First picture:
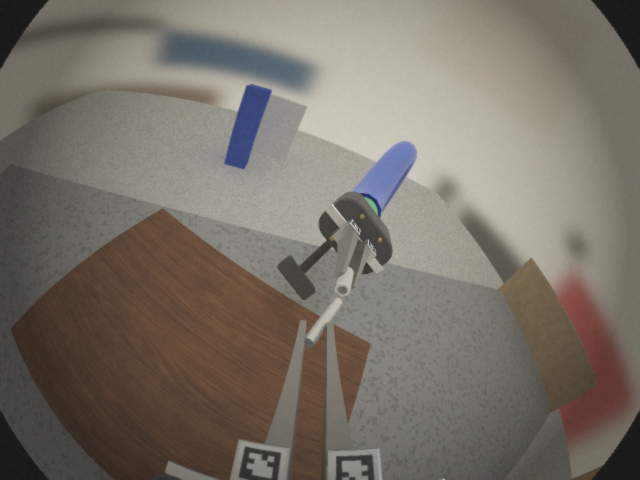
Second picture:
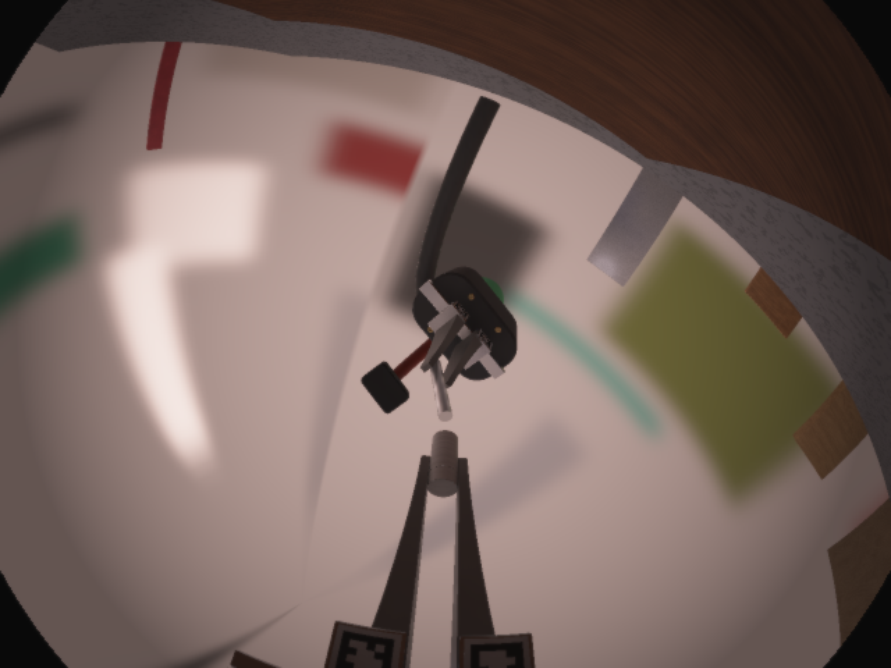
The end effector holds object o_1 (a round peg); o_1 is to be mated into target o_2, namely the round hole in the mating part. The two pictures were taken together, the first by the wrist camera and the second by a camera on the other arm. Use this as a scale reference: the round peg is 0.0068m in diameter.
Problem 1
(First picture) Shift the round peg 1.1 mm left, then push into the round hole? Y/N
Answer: No. That move goes the wrong way. Tilt the round peg's back end 12 degrees right and 3 degrees away from the camera, pivoting on its tip. Shift the round peg 1.1 mm right. Then slide it straight in.
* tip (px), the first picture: (337, 302)
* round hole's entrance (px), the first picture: (342, 290)
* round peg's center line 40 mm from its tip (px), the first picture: (311, 337)
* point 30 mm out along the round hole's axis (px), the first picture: (335, 316)
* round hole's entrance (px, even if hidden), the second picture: (445, 439)
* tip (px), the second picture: (445, 416)
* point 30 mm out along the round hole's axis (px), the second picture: (447, 400)
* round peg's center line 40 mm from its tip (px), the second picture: (435, 368)
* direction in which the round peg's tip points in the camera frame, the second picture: [0.14, 0.48, -0.87]
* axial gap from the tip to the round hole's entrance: 14.8 mm
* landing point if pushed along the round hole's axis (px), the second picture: (444, 437)
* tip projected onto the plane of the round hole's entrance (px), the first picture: (340, 290)
